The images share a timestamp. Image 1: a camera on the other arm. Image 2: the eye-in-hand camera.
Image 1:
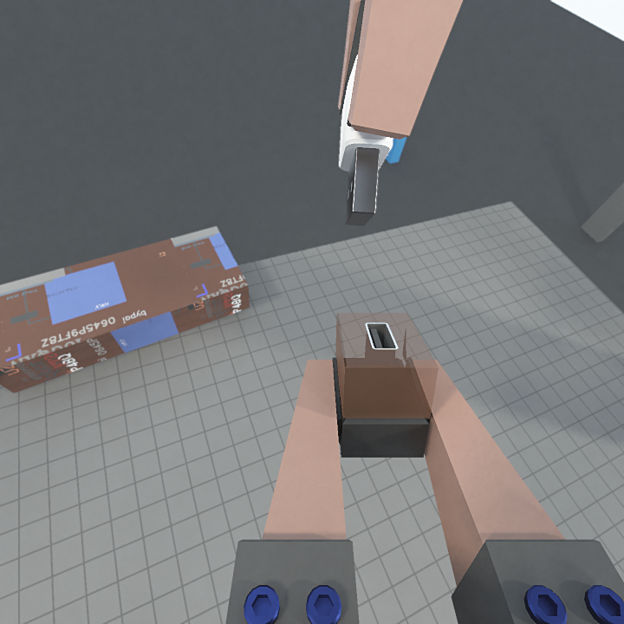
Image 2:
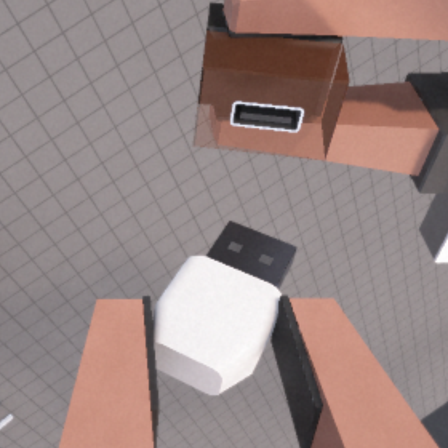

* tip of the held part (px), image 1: (359, 220)
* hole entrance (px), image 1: (380, 335)
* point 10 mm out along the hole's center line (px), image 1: (384, 295)
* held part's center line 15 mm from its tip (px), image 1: (364, 144)
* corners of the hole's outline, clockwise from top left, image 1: (366, 323), (385, 323), (396, 348), (374, 348)
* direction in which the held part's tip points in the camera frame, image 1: [-0.06, 1.00, 0.05]
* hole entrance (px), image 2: (266, 116)
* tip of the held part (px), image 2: (260, 242)
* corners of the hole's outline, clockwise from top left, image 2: (235, 103), (301, 110), (296, 130), (232, 123)
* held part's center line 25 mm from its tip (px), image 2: (197, 347)
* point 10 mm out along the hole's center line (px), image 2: (266, 150)
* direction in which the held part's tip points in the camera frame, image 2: [0.49, -0.56, 0.66]
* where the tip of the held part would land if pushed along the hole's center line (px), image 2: (261, 142)
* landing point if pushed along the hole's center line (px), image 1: (353, 335)

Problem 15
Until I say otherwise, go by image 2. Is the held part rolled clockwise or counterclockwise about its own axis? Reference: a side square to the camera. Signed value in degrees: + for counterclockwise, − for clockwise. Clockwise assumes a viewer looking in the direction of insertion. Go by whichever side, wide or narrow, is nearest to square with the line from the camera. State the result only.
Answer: 12

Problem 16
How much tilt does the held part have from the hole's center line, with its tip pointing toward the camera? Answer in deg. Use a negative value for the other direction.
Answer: -7

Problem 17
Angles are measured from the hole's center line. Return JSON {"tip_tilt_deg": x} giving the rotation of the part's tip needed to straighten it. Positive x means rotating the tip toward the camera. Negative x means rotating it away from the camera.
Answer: {"tip_tilt_deg": 7}

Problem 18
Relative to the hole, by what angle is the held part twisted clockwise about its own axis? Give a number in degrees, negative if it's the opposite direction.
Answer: 0

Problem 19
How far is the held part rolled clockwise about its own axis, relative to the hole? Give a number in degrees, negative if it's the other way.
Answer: 0

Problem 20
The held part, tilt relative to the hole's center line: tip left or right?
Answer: right

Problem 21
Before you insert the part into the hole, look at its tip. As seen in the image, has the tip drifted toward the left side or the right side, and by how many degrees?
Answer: The right side, 20 degrees

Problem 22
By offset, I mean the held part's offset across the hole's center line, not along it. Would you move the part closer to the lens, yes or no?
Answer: Yes

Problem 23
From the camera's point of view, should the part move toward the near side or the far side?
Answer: Toward the near side.
